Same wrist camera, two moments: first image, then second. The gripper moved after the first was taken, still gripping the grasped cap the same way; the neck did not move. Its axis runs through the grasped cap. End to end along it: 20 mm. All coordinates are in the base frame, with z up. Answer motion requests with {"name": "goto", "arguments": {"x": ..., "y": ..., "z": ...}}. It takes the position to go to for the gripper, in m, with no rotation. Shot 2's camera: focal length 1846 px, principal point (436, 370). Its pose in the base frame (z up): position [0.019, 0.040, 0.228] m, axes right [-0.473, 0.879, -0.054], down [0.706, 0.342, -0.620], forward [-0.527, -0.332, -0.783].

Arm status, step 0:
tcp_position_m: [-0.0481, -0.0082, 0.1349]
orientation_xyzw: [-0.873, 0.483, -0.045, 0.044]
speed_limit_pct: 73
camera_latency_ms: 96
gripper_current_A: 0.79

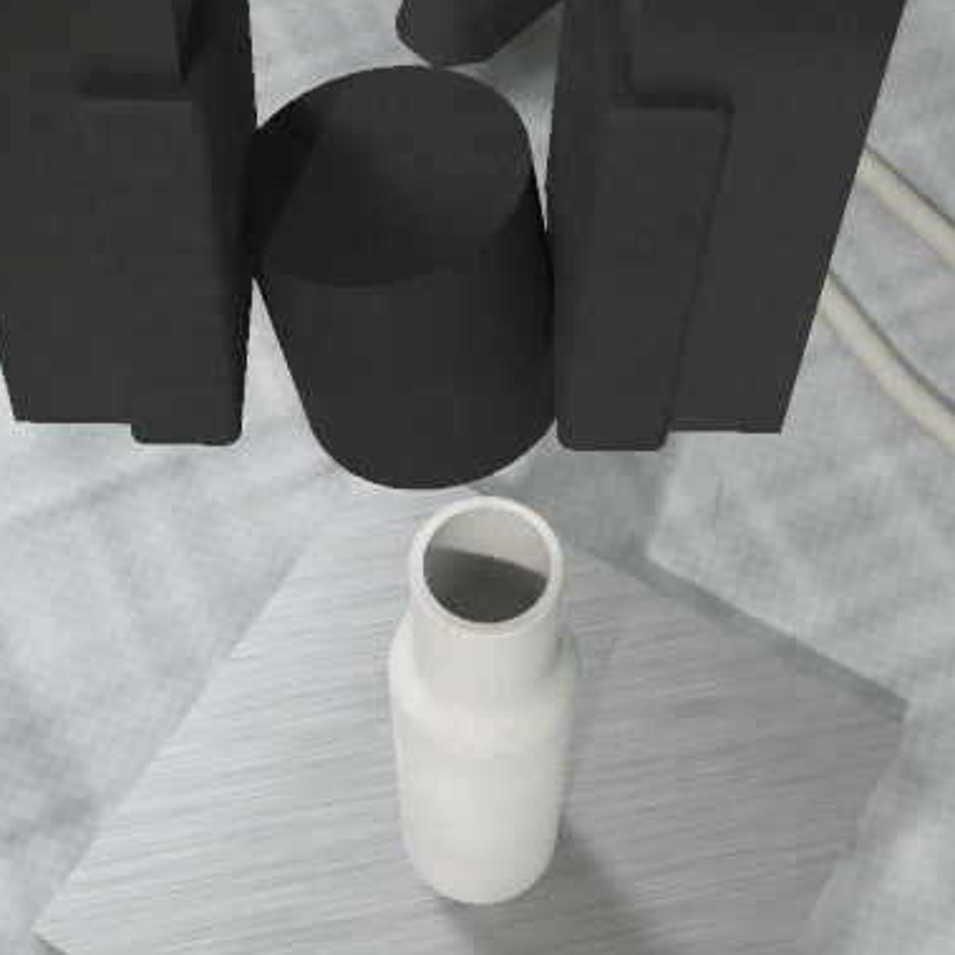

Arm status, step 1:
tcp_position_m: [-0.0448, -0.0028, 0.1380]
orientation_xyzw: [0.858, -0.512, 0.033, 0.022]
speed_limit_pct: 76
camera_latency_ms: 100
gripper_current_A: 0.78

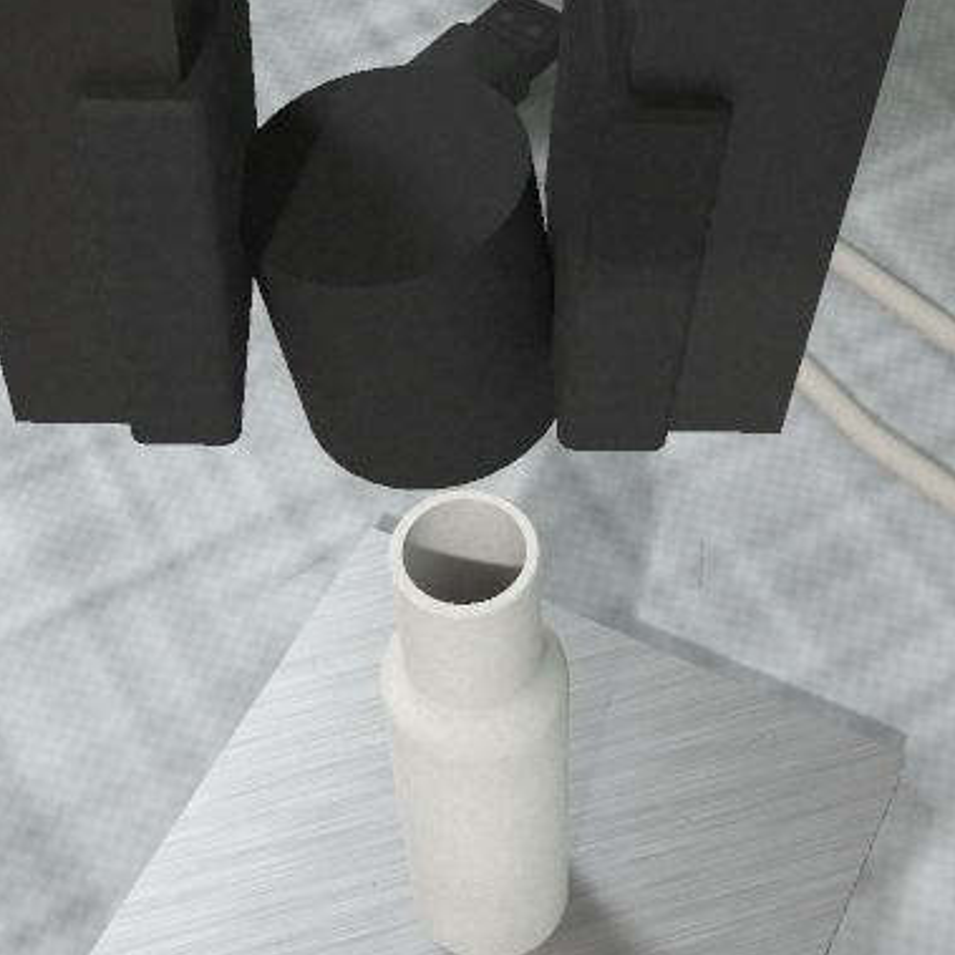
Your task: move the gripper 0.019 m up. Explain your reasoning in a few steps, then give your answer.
Now at [-0.0448, -0.0028, 0.1380]
Move by [0.0000, 0.0000, 0.0190]
x: -0.0448 + 0.0000 = -0.0448
y: -0.0028 + 0.0000 = -0.0028
z: 0.1380 + 0.0190 = 0.1570
Final answer: {"name": "goto", "arguments": {"x": -0.0448, "y": -0.0028, "z": 0.1570}}
